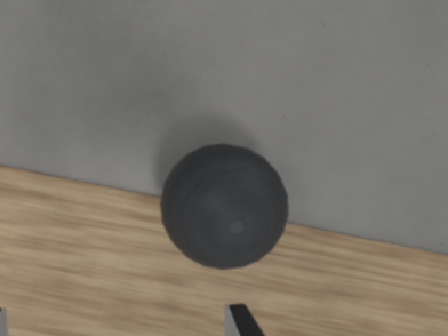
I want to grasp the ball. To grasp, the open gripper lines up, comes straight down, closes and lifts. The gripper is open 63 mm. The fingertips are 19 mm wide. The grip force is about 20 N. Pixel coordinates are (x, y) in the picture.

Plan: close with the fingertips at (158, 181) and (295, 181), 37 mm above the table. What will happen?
It's held firmly, and lifts cleanly.
